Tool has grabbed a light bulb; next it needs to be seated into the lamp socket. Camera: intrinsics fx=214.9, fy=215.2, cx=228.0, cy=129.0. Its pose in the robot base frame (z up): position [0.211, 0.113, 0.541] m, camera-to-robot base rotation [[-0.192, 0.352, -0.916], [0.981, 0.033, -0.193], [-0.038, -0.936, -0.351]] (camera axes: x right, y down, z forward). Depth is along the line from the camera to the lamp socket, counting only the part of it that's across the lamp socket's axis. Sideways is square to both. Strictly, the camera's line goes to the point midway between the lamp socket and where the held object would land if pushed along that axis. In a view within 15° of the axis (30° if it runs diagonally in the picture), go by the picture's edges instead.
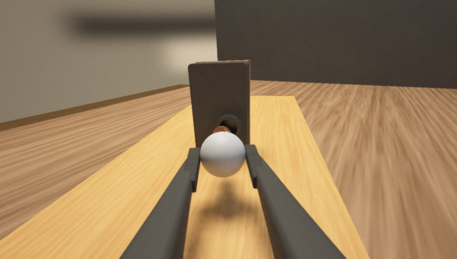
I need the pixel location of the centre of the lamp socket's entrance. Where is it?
(227, 128)

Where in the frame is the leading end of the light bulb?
(221, 134)

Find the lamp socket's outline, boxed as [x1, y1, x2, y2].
[218, 119, 237, 137]

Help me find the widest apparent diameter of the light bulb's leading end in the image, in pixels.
18 px

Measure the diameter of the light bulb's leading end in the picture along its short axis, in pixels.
16 px

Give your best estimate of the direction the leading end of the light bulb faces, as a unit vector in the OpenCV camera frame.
[-0.05, -0.35, 0.93]

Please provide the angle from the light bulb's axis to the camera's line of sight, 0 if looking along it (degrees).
22°

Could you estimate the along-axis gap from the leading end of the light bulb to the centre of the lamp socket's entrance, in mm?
26 mm

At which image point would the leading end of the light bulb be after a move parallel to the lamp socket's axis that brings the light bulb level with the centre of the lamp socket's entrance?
(227, 124)

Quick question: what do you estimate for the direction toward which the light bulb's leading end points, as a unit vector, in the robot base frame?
[-0.97, -0.24, 0.00]

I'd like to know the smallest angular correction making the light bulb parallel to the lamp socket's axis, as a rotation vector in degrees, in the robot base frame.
[0, 0, -14]

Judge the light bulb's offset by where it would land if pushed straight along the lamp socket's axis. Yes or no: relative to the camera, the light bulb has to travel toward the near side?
No

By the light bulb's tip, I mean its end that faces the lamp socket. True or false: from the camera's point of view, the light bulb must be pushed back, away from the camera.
True

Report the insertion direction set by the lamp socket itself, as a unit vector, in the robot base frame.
[-1.00, 0.00, 0.00]

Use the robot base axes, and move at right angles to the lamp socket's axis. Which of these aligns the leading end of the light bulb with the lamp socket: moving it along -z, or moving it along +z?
-z

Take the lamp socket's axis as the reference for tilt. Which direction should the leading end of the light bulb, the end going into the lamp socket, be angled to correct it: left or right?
right

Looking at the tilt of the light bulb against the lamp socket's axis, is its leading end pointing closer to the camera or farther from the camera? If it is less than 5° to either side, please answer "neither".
Farther

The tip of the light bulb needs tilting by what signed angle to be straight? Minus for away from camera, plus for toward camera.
+7°
